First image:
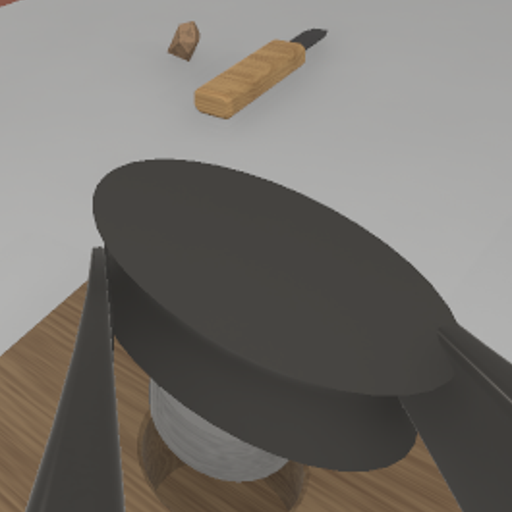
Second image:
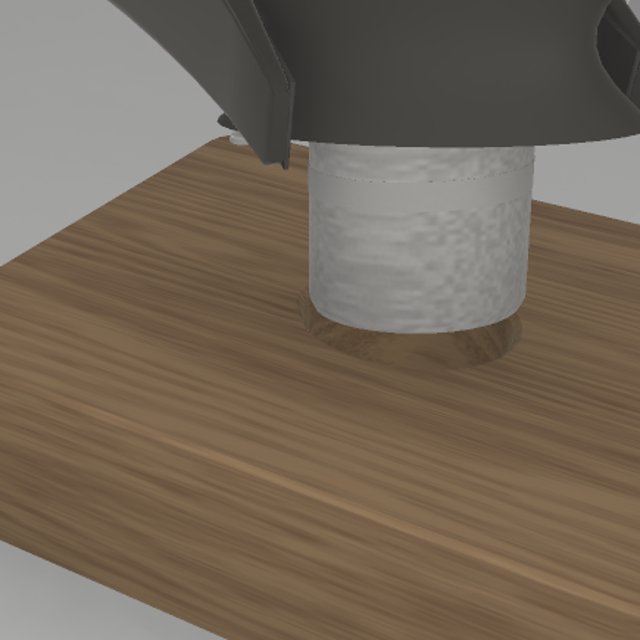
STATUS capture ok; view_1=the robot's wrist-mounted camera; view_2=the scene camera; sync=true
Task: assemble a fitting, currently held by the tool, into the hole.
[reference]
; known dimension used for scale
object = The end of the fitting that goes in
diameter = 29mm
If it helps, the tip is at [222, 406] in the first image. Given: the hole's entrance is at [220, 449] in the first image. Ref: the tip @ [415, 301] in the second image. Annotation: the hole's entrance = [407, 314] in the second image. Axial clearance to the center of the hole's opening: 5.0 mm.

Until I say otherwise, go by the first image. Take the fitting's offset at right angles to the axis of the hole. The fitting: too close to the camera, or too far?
Too far
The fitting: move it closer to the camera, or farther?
Closer
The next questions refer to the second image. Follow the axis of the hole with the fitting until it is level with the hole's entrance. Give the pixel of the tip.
[409, 333]
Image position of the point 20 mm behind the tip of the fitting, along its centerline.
[419, 158]
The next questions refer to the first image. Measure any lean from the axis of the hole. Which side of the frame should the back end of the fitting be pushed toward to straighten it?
Left
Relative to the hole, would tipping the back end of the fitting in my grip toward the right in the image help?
No
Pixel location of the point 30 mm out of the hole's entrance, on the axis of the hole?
[220, 335]
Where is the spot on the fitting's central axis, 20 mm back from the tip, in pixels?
[234, 349]
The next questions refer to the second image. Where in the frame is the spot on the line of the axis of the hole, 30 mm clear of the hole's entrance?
[441, 113]
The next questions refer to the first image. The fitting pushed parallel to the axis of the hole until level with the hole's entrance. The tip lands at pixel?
[222, 424]
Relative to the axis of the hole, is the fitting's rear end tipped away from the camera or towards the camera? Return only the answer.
Towards
